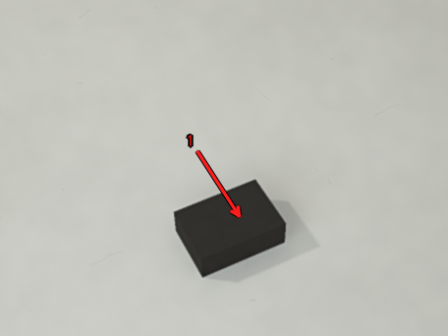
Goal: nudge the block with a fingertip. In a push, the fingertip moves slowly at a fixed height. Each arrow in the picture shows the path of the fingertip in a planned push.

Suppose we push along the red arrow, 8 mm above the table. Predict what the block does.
It slides, and turns clockwise by about 40° (seen from above).
